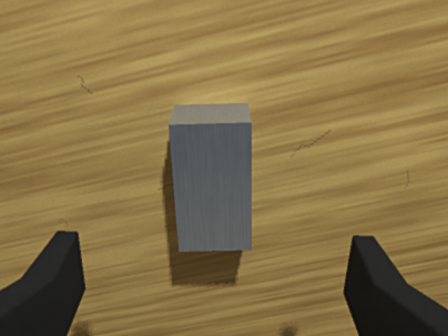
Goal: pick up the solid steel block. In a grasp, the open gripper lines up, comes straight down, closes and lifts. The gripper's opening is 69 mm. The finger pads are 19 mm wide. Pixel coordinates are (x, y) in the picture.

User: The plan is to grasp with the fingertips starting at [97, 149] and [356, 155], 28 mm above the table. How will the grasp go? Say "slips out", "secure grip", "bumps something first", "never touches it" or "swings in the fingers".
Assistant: never touches it
